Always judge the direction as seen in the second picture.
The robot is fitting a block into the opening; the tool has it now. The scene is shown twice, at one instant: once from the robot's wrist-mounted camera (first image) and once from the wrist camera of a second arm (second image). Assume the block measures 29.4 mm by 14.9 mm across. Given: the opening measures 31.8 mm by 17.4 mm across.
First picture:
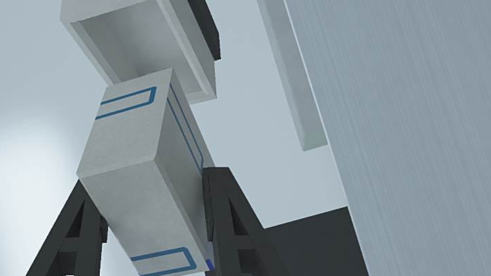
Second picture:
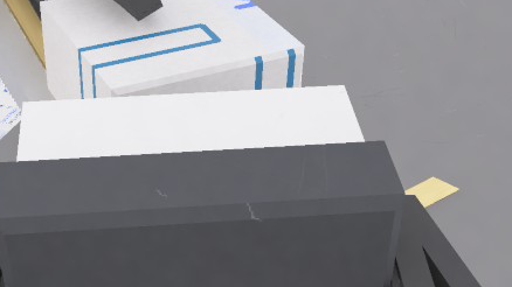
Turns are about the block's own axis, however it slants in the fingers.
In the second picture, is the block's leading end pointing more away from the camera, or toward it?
toward

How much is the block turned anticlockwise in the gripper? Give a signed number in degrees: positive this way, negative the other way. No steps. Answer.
-22.0
